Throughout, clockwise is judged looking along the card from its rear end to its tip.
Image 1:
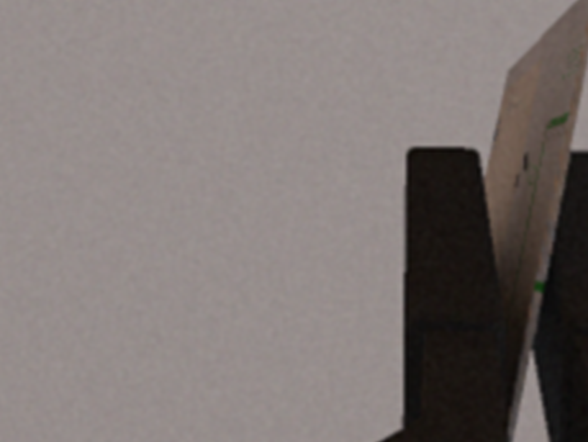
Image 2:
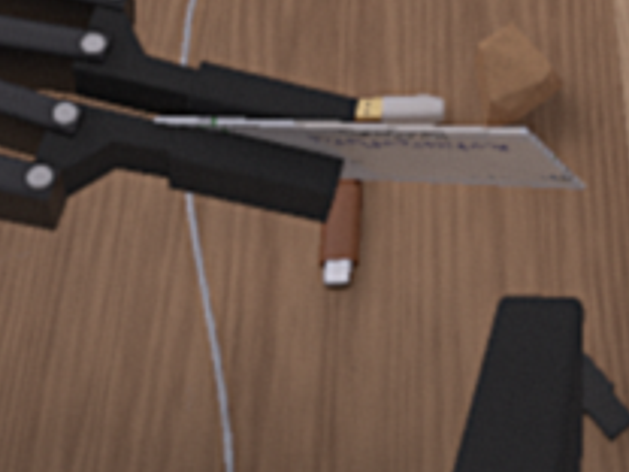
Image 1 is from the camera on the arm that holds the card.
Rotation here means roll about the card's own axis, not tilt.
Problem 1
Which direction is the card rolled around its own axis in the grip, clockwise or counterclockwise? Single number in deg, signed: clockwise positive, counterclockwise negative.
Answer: 13

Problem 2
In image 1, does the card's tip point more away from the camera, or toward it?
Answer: Away
